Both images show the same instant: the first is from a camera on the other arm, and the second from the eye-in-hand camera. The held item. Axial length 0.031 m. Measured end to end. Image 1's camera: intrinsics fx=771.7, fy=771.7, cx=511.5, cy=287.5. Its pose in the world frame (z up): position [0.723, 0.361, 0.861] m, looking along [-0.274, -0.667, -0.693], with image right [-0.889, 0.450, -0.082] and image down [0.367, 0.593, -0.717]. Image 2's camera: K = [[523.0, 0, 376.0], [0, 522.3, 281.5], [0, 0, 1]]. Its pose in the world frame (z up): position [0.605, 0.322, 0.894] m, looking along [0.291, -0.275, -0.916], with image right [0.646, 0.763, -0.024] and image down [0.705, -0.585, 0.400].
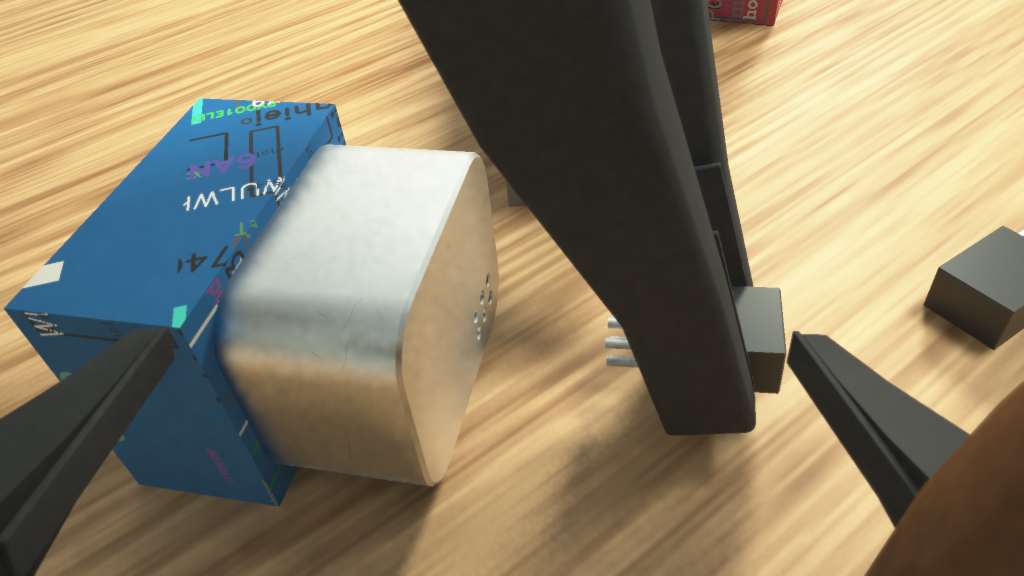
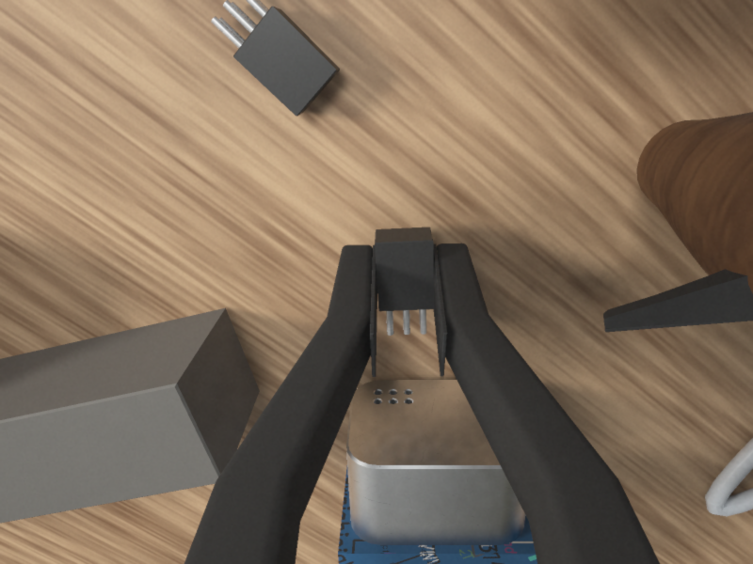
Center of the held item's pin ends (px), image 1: (608, 332)
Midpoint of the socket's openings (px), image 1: (483, 306)
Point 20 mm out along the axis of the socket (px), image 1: (580, 315)
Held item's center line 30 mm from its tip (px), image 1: (771, 339)
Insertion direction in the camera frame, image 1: [-0.97, -0.09, 0.21]
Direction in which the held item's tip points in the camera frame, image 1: [-0.98, -0.04, 0.21]
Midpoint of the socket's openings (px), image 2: (393, 396)
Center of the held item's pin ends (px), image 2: (406, 328)
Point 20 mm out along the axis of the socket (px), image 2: (392, 344)
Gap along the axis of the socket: 26 mm
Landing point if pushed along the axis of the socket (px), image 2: (406, 398)
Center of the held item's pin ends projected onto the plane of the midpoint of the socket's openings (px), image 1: (477, 319)
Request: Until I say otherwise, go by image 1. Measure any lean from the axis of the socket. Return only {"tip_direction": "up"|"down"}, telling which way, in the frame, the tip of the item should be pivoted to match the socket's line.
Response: {"tip_direction": "up"}
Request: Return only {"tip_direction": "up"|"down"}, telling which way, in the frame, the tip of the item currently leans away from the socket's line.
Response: {"tip_direction": "down"}
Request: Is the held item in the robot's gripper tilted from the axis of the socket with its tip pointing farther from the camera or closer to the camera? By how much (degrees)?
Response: Farther, 1°
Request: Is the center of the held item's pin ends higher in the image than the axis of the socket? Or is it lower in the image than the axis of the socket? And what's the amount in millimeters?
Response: Lower, 3 mm
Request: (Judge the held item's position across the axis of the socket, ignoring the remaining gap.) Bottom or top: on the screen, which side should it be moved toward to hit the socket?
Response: top
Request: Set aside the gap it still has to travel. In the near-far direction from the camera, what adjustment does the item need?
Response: Move it farther from the camera.
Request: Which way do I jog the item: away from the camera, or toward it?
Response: away
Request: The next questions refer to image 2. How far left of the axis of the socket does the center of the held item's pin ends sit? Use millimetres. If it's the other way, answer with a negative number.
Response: -5
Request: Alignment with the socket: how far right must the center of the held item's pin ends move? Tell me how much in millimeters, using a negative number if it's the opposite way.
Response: -5
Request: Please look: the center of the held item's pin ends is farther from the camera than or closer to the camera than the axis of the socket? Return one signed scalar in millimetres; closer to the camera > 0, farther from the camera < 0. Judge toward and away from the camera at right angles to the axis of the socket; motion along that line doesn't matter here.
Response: 1
